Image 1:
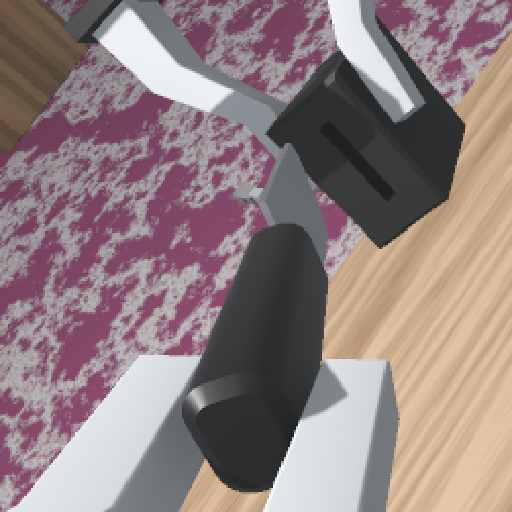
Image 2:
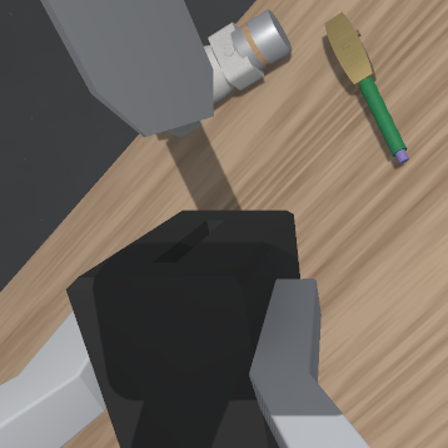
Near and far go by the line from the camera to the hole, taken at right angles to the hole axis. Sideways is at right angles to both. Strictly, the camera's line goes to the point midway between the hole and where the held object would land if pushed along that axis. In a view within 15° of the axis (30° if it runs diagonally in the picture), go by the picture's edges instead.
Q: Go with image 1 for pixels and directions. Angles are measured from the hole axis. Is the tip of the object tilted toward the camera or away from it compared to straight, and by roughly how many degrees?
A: Away from the camera, 16°

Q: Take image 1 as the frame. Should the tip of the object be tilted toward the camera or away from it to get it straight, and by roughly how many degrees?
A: Toward the camera, 16°

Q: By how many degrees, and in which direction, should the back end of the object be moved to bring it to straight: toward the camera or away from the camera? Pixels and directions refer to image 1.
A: 16°, away from the camera

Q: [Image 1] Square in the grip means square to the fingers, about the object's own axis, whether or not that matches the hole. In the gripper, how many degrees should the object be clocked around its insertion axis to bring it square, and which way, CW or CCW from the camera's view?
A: 15° CW

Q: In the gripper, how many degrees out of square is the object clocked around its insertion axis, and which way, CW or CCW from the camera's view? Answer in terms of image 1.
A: 15° CCW

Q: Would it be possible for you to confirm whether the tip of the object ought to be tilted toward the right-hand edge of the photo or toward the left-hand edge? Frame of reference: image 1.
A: It ought to be tilted toward the right-hand edge.

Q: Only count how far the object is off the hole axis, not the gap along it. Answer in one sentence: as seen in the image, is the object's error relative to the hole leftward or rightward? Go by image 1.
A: Its error is leftward.

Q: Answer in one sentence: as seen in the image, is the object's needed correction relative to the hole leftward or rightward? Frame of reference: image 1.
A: Its needed correction is rightward.

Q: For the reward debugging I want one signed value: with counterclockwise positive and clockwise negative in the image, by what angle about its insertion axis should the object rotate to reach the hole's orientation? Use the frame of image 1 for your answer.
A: 24°

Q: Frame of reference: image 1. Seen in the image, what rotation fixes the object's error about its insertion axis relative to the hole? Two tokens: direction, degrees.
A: anticlockwise 24

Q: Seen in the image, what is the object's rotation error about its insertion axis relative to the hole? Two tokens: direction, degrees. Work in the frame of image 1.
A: clockwise 24
